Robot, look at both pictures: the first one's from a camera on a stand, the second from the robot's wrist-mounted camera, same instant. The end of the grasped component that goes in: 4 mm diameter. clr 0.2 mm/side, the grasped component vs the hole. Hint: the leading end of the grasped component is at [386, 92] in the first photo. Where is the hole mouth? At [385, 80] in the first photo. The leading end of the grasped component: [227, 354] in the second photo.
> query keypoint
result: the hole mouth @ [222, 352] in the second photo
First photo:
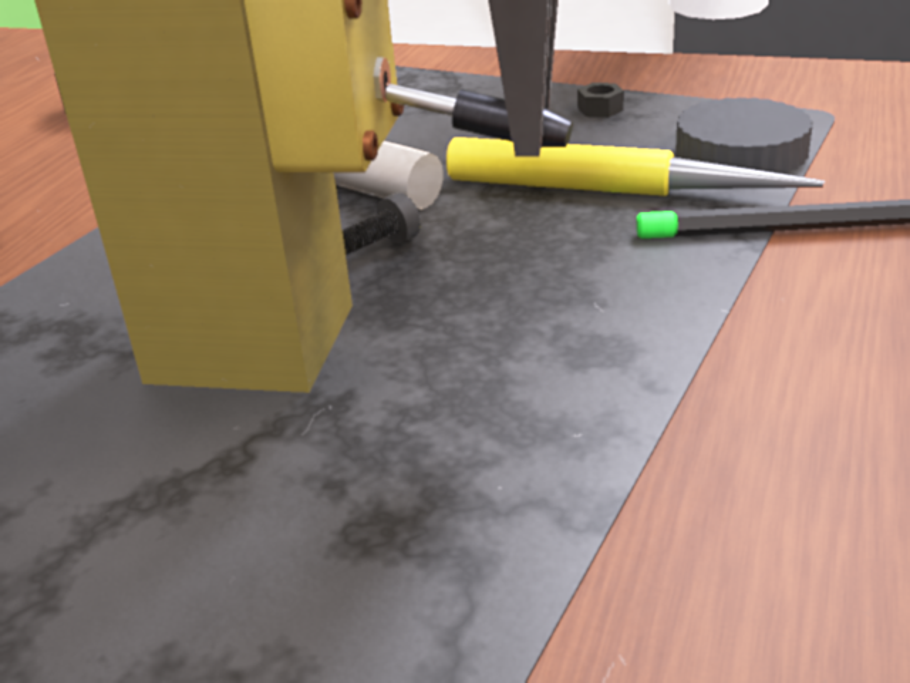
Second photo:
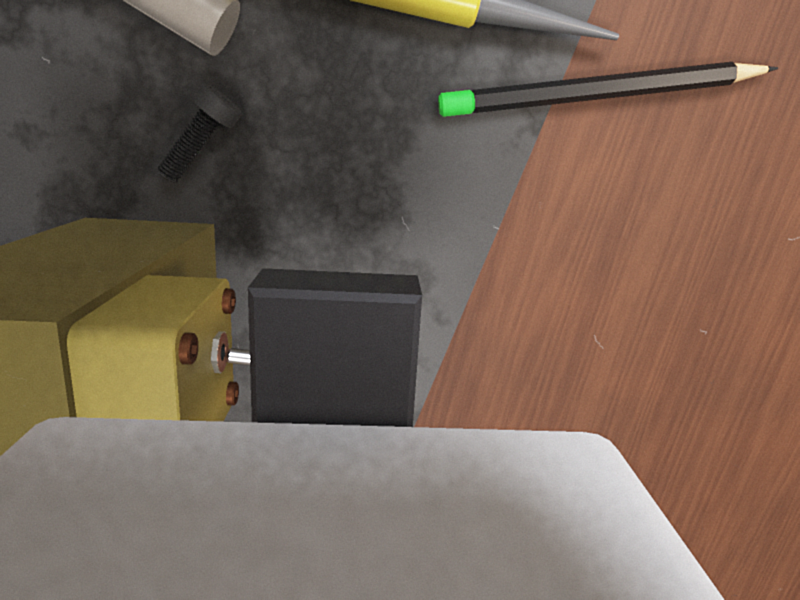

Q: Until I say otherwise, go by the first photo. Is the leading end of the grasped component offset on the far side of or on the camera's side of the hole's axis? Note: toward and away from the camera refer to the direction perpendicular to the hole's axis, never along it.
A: Camera's side

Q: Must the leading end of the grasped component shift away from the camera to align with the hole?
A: Yes

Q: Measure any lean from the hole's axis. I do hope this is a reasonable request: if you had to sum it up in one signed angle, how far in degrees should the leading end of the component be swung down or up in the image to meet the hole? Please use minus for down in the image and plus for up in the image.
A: -12°

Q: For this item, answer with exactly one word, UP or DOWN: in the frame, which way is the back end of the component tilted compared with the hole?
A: DOWN

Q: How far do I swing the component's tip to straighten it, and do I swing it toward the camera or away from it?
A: 6°, toward the camera

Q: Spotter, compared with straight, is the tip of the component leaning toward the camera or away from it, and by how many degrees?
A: Away from the camera, 6°

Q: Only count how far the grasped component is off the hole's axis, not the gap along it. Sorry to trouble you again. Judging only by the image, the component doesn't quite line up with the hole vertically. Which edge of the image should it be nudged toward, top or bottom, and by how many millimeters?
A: Top, 2.7 mm
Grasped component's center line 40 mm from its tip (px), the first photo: [549, 130]
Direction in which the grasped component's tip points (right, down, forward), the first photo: [-0.94, -0.27, 0.23]
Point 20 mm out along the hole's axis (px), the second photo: [301, 355]
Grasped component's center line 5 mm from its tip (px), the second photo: [247, 357]
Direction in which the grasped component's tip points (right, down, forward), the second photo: [-0.95, -0.15, -0.26]
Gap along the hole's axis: 0.5 mm
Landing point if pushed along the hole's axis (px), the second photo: [225, 354]
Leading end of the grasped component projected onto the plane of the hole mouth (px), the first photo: [384, 92]
